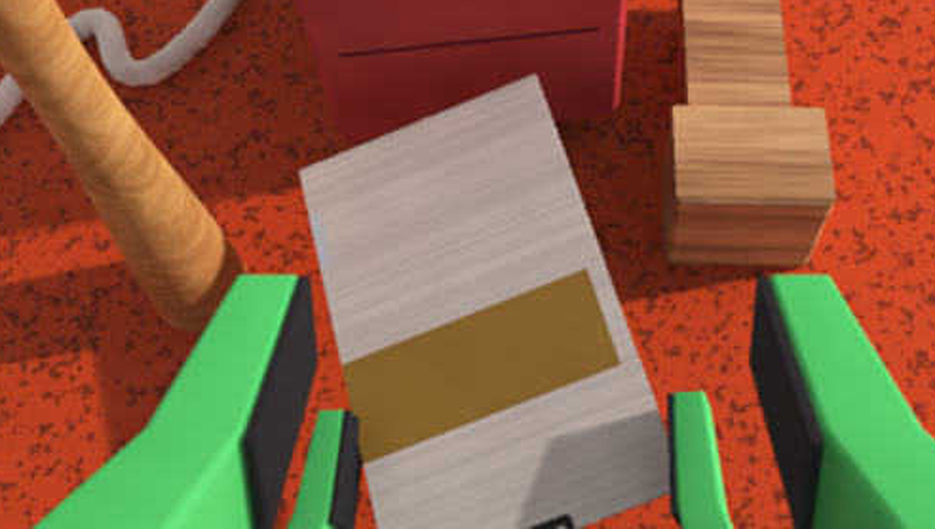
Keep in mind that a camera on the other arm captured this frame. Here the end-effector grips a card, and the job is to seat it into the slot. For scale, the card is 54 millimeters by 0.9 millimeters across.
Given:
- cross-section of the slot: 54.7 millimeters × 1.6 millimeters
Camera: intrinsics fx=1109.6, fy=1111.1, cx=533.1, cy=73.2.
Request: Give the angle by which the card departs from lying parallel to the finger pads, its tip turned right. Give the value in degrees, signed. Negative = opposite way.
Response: -18
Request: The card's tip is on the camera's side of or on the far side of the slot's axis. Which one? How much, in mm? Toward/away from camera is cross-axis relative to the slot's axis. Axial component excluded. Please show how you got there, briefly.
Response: Tip at (416, 123), slot at (470, 42)
Gap along the axis ≈ 12.7 mm
Pushed straight in, it lands at (413, 72)
Its miss has a component of 26.2 px away from the camera
Scale that way ≈ 2.68 px/mm
Offset = 26.2 / 2.68 = 9.8 mm
Answer: 9.8 mm to the far side
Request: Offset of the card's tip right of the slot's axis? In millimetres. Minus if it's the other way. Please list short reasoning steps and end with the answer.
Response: Tip at (416, 123), slot at (470, 42)
Gap along the axis ≈ 12.7 mm
Pushed straight in, it lands at (413, 72)
Its miss has a component of 59.0 px left
Scale that way ≈ 4.71 px/mm
Offset = 59.0 / 4.71 = 12.5 mm
Answer: -12.5
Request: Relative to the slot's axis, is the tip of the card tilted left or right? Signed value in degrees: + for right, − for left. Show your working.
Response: Tip at (416, 123)
50 mm back along its center line: (481, 346)
If it were straight, that would be at (431, 353)
The difference has a component of 50.6 px right
At about 5.4 px/mm, that's 50.6 / 5.4 = 9.4 mm
Its back end leans asin(9.4 / 50) = 11° that way, so its tip points left
Answer: -11
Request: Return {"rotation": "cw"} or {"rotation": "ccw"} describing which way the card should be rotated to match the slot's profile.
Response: {"rotation": "cw"}
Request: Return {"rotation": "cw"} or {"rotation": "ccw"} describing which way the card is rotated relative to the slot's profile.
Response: {"rotation": "ccw"}
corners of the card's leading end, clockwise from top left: (304, 167), (528, 75), (530, 77), (306, 169)
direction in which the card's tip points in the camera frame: [-0.29, -0.81, 0.51]
